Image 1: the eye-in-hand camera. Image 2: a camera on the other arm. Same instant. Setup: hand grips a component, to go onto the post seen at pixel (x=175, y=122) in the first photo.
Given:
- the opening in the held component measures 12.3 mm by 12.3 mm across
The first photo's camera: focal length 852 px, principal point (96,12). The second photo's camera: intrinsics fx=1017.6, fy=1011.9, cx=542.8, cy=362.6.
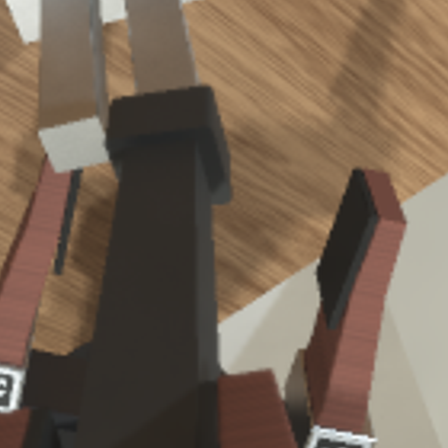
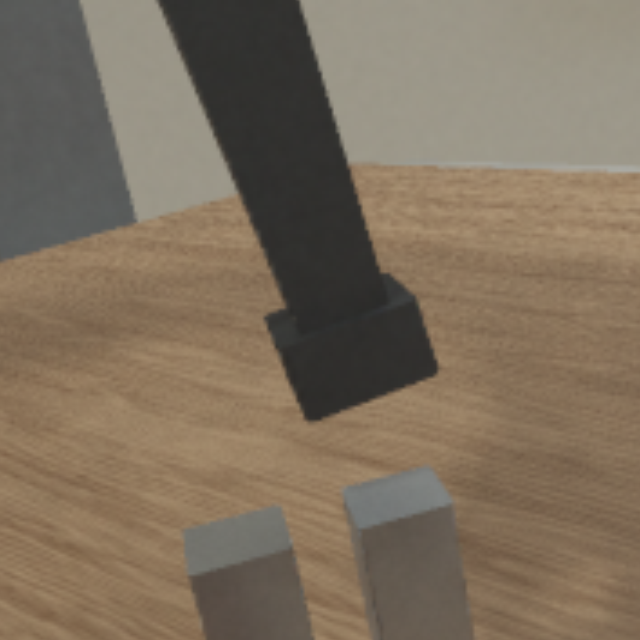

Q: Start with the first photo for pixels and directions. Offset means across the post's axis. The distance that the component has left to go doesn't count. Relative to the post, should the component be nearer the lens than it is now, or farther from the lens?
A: Farther
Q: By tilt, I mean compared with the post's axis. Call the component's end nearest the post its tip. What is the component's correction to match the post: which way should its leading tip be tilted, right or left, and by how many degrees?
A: Left, 8.5 degrees
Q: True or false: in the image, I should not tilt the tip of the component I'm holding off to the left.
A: False
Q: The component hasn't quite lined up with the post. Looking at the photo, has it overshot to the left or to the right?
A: It has overshot to the left.
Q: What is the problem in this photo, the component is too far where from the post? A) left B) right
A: A
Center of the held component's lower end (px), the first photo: (171,128)
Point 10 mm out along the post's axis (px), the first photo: (181,160)
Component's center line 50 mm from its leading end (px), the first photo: (156,410)
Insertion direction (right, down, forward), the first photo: [-0.04, -0.58, 0.82]
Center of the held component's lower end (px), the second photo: (362,379)
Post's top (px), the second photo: (395,495)
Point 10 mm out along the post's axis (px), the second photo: (382,423)
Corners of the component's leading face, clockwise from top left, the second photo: (289,384), (410,339), (443,373), (308,426)
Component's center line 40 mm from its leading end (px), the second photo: (251,69)
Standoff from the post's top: 12.2 mm
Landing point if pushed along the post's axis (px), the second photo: (378,463)
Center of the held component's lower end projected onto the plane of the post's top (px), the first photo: (163,82)
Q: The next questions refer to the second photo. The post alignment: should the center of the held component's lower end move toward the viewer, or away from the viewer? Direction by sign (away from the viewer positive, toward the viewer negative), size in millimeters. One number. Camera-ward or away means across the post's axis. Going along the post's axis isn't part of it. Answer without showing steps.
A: -10.1
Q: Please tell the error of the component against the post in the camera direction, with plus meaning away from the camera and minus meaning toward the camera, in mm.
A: +10.1 mm
